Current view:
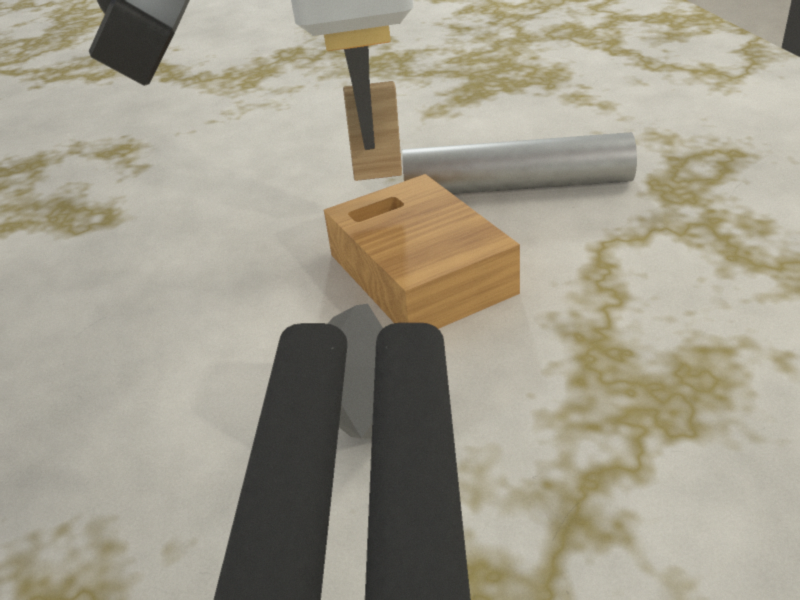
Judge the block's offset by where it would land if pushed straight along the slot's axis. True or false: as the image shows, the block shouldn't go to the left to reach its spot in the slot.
False

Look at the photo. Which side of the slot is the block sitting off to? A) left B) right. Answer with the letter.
B

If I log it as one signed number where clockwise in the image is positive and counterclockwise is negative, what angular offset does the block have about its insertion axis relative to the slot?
23°

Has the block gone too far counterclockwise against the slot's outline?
No

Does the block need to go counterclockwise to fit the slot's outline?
Yes

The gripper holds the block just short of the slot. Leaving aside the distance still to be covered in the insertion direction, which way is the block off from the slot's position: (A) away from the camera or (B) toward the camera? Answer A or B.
A

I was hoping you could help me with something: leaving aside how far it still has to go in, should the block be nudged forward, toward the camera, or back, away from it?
forward

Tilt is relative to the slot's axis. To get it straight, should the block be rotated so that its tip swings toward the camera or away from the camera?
Toward the camera

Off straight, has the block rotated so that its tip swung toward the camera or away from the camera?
Away from the camera

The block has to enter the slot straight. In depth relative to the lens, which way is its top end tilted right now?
Toward the lens
